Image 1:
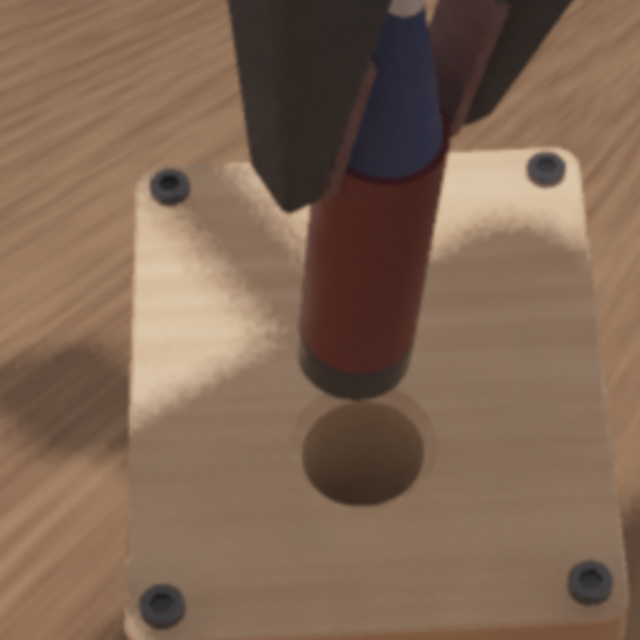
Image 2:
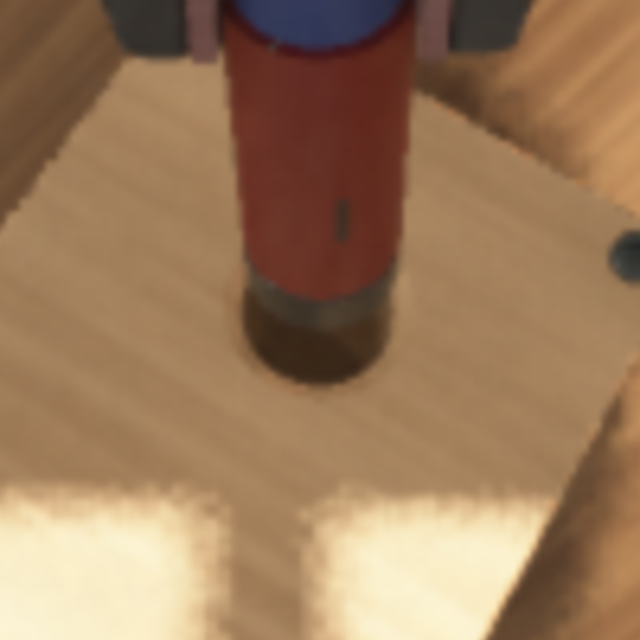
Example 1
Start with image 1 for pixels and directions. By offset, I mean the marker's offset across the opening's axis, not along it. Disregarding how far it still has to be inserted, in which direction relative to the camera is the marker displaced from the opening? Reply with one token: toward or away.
away

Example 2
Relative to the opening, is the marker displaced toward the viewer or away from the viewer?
Away from the viewer

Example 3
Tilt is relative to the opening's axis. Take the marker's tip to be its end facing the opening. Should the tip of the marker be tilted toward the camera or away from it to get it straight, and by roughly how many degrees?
Toward the camera, 3°

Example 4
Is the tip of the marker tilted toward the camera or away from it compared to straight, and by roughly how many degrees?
Away from the camera, 3°

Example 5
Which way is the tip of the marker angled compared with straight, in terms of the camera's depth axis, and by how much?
Away from the camera, 3°

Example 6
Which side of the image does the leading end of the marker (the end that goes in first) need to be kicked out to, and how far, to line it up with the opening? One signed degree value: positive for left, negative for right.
-6°

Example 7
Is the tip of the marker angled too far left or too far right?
Too far left
